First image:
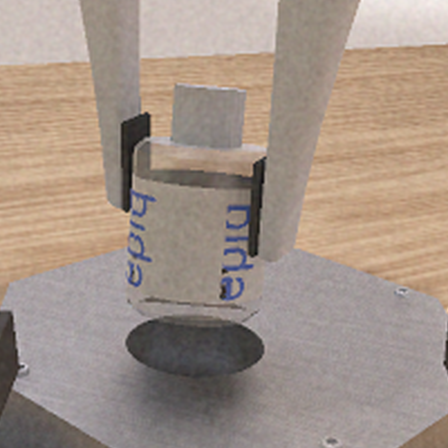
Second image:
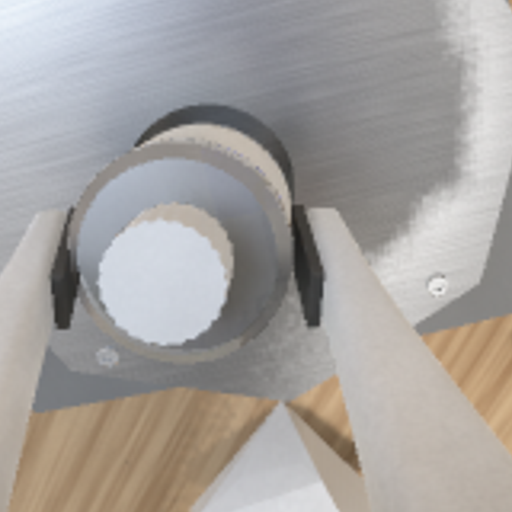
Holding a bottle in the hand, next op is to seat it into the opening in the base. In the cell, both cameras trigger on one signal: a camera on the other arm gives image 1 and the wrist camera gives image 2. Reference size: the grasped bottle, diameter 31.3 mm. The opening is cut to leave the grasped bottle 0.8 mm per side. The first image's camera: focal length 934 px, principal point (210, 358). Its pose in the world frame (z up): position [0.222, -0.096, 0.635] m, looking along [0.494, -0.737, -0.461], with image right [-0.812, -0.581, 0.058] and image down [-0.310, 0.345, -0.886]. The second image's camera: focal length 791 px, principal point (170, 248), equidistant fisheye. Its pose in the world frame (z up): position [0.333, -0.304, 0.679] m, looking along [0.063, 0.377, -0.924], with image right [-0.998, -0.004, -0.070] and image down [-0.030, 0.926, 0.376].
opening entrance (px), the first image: (195, 343)
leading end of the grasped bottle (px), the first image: (192, 310)
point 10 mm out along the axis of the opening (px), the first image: (197, 305)
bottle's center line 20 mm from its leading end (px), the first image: (199, 224)
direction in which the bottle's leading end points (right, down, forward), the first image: [-0.08, 0.95, 0.30]
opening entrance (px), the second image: (208, 188)
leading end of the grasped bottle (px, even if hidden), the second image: (204, 209)
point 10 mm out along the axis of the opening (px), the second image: (207, 205)
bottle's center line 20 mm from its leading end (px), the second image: (191, 232)
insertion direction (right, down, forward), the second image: [0.07, -0.38, 0.92]
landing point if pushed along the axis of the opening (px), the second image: (205, 193)
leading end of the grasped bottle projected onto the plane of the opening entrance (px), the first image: (190, 344)

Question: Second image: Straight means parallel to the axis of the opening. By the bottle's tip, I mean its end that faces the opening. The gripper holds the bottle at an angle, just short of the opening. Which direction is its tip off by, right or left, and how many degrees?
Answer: Right, 5 degrees

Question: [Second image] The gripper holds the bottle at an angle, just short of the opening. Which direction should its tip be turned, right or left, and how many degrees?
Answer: Left, 5 degrees

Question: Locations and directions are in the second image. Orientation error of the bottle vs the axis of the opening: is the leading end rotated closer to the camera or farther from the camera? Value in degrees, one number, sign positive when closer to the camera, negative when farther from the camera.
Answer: -9

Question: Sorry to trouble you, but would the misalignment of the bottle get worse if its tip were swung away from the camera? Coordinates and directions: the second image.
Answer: Yes

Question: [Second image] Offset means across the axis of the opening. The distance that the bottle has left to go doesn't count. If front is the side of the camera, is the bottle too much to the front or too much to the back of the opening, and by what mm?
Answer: Too much to the back, 1.1 mm.
